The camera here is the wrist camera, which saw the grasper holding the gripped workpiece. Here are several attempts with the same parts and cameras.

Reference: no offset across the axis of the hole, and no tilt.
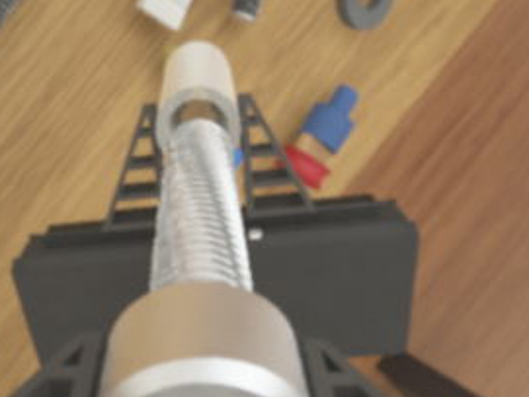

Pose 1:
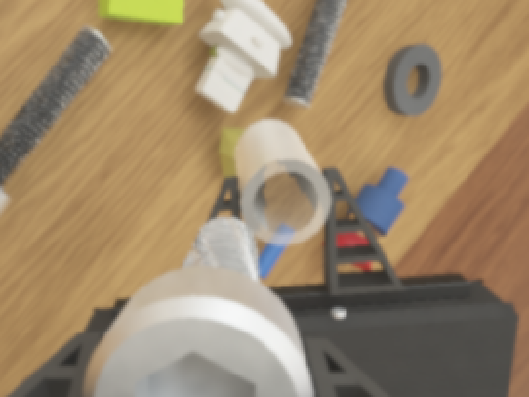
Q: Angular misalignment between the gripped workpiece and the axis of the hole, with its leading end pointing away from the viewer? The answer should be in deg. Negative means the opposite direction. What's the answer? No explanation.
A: 11

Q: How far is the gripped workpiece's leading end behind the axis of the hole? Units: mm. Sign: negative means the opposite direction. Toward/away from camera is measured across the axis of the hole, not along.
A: 10

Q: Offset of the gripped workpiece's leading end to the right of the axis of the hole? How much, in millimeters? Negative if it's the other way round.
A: -21
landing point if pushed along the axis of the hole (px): [225, 243]

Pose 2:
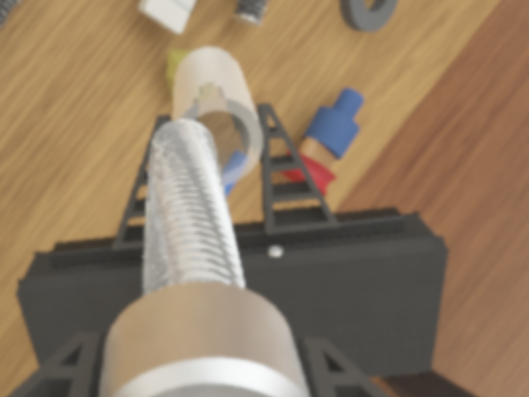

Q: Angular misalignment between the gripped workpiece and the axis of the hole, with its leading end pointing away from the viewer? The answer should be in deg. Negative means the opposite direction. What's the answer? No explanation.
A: 0

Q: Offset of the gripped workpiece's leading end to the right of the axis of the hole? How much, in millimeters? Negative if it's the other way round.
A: -11
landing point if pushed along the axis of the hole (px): [182, 144]

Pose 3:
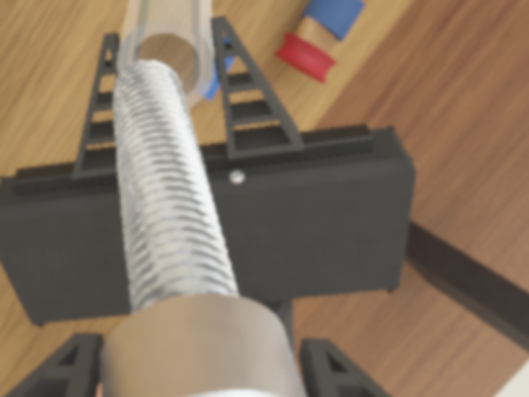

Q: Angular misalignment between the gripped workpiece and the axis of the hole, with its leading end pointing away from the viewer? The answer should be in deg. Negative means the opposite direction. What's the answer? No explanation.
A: 3

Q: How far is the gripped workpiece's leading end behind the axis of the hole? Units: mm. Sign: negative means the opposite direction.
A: 3

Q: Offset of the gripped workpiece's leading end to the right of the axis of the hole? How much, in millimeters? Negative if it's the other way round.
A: -5
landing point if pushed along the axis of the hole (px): [149, 75]

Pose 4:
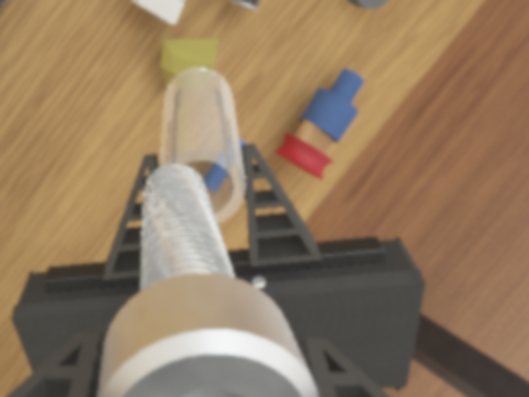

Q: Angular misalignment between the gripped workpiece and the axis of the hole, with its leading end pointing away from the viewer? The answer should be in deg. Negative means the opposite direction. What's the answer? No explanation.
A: 15

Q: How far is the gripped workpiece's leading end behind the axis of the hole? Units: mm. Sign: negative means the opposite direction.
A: 0

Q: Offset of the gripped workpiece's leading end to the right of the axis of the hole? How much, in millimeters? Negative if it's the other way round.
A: -9
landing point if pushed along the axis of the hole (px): [174, 189]

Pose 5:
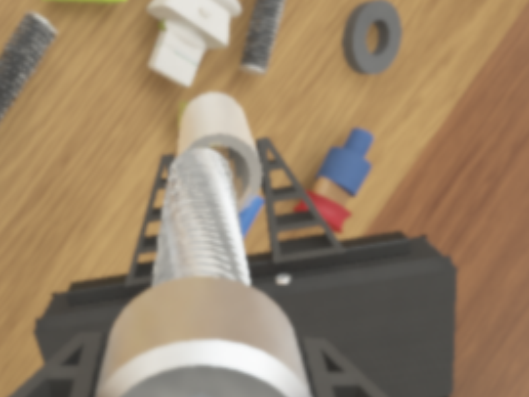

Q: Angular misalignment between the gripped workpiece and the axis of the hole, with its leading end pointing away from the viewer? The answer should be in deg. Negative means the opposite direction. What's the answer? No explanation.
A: 0

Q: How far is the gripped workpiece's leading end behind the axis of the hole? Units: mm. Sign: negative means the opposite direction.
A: -2

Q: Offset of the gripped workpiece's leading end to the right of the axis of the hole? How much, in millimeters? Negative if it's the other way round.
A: -6
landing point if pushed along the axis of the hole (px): [199, 171]

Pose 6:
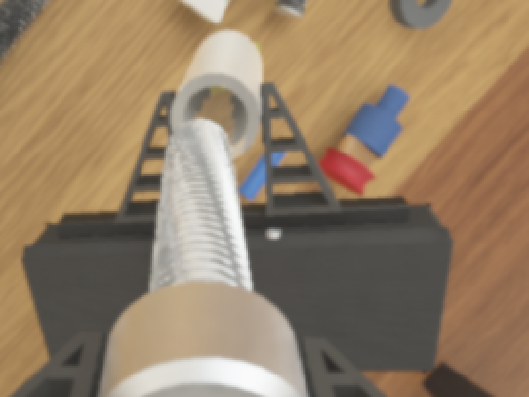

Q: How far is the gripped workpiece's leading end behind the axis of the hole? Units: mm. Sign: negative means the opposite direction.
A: 7

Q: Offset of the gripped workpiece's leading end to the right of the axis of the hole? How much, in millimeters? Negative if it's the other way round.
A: -3
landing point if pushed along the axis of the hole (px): [202, 137]

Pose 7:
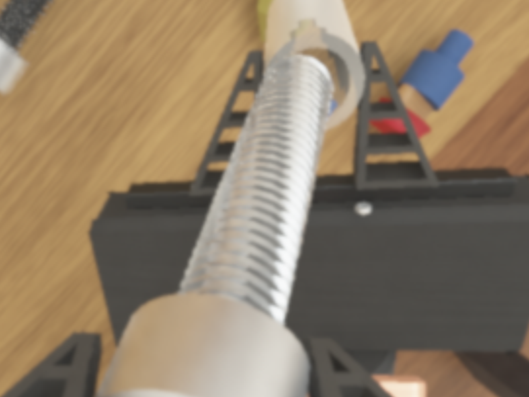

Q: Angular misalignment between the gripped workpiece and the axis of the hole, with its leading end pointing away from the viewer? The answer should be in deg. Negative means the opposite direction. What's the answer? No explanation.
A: -5

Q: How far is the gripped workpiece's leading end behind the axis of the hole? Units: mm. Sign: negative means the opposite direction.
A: -2

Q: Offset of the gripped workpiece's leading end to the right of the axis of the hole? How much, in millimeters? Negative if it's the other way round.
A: -4
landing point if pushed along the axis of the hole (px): [296, 81]
